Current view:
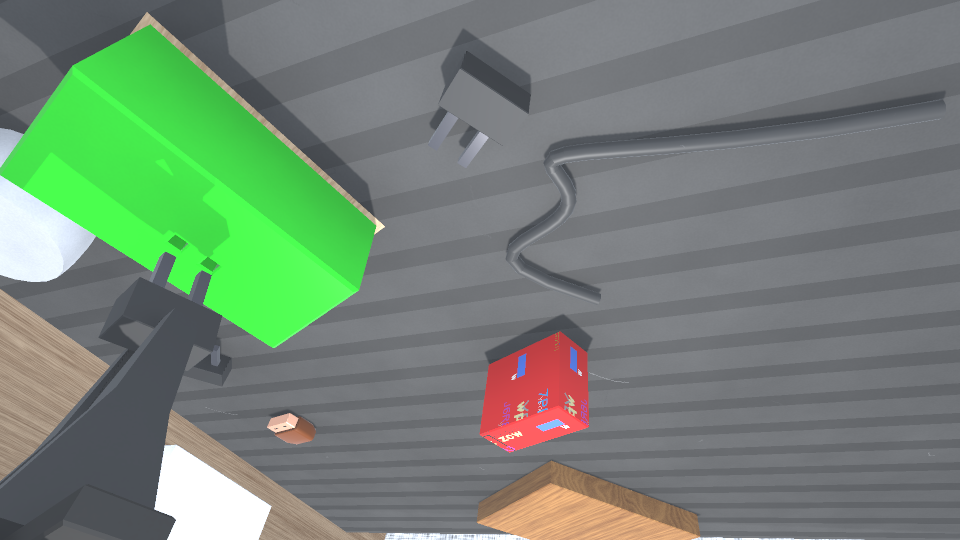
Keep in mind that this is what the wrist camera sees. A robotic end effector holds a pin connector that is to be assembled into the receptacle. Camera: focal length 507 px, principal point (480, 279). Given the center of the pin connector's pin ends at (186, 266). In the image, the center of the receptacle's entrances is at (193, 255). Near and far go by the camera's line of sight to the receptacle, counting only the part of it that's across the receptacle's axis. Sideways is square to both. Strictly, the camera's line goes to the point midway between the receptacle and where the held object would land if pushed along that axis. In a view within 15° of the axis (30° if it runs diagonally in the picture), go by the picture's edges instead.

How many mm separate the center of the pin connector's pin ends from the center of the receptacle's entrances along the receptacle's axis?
8 mm
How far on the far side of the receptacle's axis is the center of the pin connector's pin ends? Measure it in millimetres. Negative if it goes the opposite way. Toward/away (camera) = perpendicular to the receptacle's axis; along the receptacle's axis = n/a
-2
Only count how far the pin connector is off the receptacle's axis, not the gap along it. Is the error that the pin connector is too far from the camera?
No
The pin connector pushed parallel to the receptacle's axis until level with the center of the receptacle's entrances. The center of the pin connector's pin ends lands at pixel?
(196, 251)
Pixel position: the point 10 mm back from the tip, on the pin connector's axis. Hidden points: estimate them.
(178, 288)
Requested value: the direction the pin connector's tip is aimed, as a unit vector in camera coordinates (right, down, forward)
[-0.14, -0.71, 0.69]
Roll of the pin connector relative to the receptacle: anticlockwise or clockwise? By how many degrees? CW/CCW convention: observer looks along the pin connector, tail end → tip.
0°
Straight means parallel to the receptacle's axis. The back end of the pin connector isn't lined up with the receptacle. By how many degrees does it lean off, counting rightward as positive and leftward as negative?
+10°
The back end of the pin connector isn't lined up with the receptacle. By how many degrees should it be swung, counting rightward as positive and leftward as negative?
-10°
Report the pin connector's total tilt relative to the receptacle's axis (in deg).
10
